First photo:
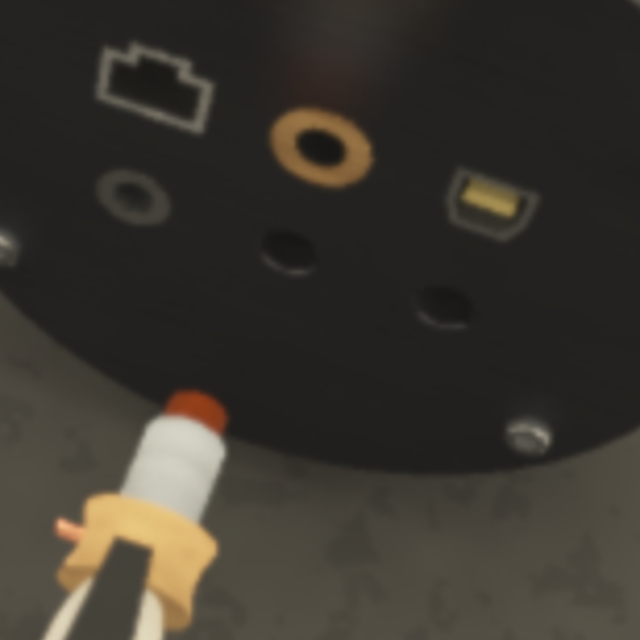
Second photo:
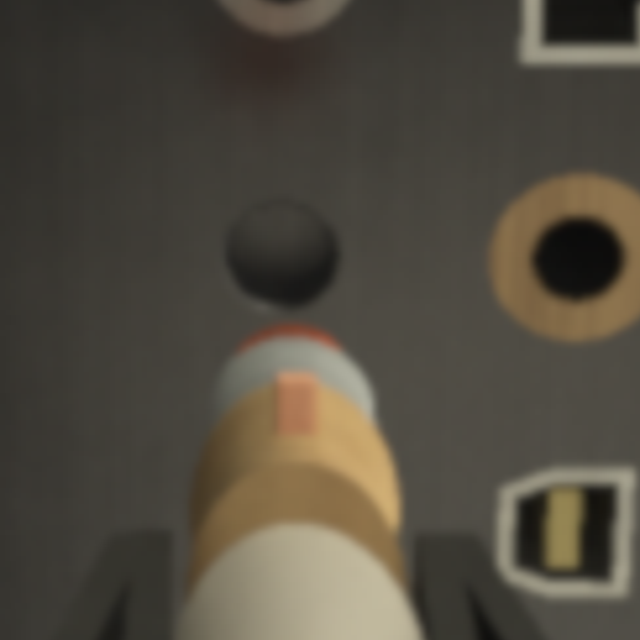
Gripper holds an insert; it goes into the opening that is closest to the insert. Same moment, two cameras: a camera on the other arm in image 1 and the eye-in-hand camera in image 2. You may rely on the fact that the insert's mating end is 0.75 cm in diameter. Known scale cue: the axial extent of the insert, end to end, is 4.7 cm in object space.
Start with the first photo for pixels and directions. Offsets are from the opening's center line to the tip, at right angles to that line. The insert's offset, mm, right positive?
-4 mm
